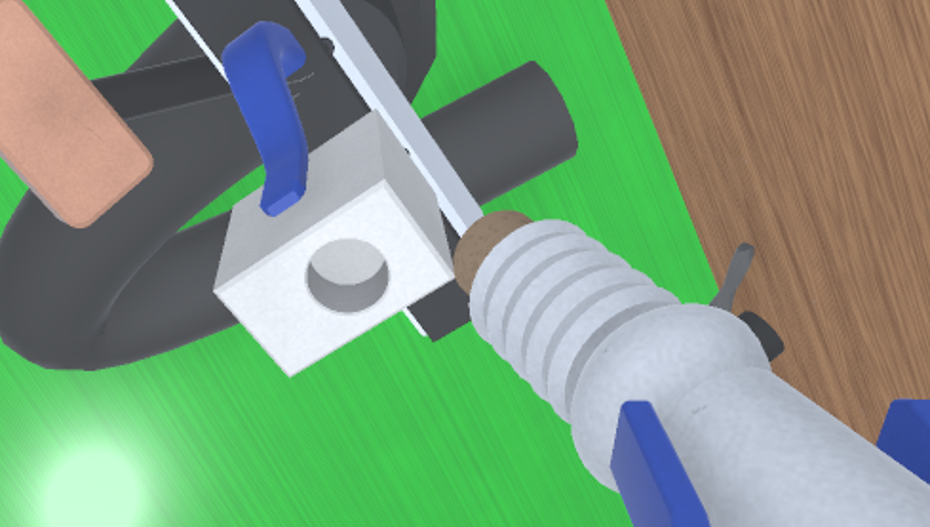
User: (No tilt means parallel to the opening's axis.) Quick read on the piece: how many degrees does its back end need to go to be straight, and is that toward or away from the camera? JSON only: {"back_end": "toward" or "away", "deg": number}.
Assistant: {"back_end": "toward", "deg": 4.7}
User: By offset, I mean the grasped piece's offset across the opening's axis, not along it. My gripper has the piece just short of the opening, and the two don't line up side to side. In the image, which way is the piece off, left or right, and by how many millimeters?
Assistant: Right, 23.1 mm
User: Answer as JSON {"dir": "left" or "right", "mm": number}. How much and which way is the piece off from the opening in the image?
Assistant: {"dir": "right", "mm": 23.1}
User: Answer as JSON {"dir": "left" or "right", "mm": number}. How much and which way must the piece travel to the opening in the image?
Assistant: {"dir": "left", "mm": 23.1}
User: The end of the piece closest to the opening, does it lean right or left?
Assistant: It leans left.
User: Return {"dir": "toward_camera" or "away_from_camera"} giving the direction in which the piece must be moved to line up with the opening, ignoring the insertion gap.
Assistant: {"dir": "away_from_camera"}
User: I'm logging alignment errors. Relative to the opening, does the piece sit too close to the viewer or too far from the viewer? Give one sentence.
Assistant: It sits too close to the viewer.
